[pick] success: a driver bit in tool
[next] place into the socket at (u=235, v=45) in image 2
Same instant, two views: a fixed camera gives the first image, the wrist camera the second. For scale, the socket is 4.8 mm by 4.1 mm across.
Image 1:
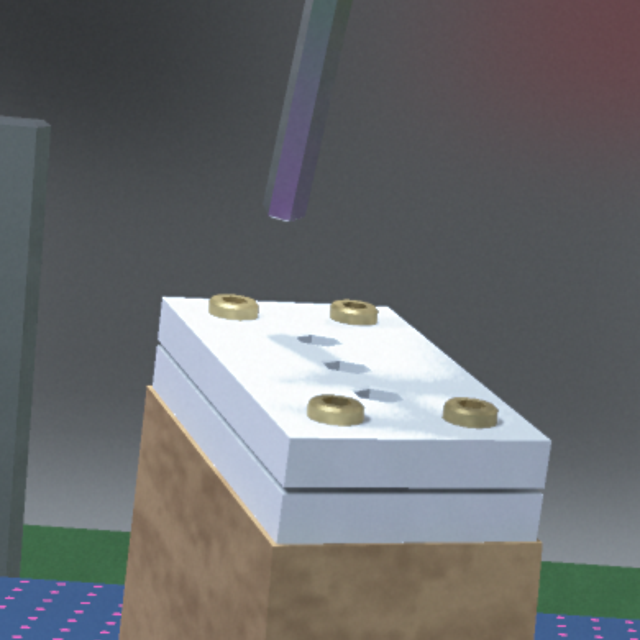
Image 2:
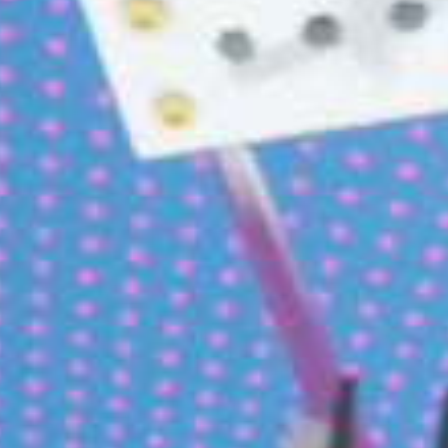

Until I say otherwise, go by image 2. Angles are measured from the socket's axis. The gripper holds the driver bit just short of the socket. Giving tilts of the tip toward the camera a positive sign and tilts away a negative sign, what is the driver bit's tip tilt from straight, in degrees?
-4°
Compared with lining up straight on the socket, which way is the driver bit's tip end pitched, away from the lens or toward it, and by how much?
Away from the lens, 4°
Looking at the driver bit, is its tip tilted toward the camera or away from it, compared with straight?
away
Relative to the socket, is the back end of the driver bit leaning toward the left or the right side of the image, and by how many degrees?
Toward the right side, 16 degrees
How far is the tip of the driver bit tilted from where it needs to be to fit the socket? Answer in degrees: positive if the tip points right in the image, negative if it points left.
-16°
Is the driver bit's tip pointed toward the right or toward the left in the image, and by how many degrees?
Toward the left, 16°
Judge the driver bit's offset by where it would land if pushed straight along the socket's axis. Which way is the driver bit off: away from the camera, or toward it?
away
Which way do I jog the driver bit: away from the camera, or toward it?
toward
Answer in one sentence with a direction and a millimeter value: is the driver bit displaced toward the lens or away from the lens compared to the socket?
It is displaced 5 mm away from the lens.
